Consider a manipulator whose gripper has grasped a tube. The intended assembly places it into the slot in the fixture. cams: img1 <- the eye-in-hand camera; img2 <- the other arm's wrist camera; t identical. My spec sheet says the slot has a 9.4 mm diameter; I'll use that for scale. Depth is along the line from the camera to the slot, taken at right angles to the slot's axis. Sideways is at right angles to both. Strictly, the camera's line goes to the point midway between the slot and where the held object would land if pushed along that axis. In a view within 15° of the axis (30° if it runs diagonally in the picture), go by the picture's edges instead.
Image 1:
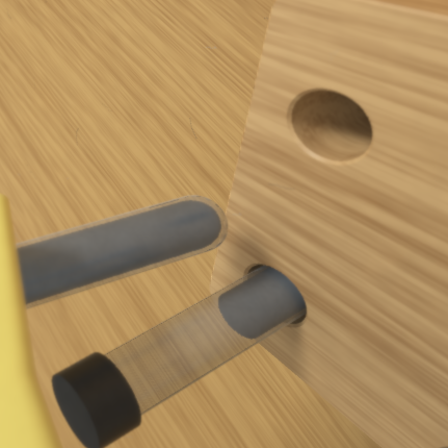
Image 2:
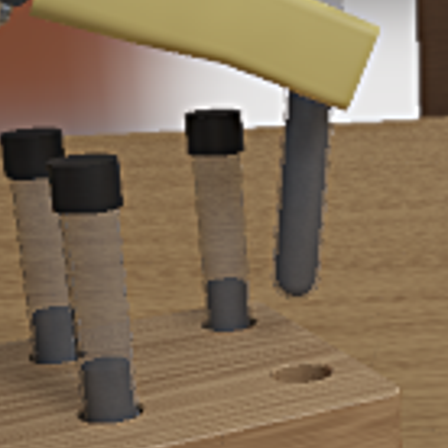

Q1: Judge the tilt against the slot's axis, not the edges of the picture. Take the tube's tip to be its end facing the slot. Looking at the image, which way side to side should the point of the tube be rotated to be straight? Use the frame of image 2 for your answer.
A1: Right
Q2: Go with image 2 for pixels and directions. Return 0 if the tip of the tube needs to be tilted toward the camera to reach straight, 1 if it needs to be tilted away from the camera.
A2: 0
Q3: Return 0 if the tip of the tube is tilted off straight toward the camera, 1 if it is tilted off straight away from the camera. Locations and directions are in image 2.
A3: 1
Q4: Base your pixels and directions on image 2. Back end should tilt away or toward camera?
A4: away
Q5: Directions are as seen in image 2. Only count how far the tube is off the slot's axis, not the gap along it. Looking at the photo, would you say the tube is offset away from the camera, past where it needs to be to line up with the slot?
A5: Yes
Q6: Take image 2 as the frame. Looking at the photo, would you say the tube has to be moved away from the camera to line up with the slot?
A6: No
